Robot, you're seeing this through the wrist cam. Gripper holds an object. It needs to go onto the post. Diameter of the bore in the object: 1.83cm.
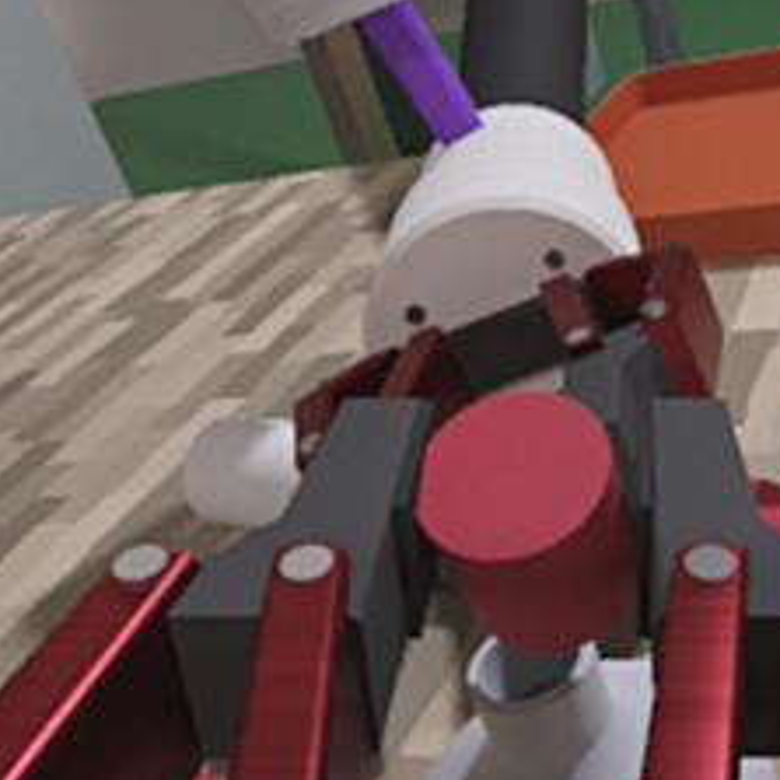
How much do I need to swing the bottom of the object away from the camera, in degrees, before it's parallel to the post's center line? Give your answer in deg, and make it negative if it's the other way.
-21

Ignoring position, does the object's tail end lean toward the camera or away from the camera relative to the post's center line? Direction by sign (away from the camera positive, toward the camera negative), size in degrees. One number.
-21

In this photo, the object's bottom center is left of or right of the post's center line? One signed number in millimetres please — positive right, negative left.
7

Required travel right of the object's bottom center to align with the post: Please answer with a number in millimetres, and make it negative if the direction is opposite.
-7

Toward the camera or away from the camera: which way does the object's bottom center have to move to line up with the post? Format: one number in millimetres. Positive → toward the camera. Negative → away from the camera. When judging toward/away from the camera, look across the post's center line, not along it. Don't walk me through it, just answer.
-4
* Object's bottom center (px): (557, 571)
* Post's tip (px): (529, 661)
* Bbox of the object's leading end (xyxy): [470, 496, 645, 655]
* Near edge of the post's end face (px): (543, 704)
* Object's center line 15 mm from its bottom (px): (526, 505)
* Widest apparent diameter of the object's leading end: 181 px
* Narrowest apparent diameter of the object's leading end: 152 px
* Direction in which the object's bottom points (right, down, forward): [0.18, 0.65, 0.74]
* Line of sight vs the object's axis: 33°
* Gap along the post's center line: 15 mm
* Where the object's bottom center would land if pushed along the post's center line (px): (588, 661)
